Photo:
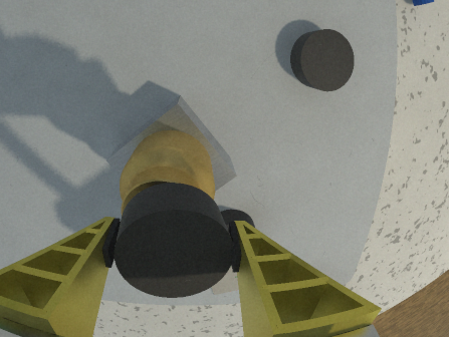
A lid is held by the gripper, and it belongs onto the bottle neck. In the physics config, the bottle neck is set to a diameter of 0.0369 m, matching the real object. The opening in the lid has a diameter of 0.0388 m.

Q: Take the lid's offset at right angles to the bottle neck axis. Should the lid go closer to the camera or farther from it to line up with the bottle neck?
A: Farther
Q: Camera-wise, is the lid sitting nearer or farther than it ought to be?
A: nearer
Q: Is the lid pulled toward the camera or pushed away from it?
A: pulled
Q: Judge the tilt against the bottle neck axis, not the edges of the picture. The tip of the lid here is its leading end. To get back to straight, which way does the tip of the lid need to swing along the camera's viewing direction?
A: Toward the camera
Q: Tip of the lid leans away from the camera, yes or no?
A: Yes
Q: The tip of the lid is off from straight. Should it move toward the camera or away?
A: toward
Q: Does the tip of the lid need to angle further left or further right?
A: Further right
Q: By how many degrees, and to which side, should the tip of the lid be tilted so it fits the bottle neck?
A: 6° to the right
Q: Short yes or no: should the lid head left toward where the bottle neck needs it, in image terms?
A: Yes
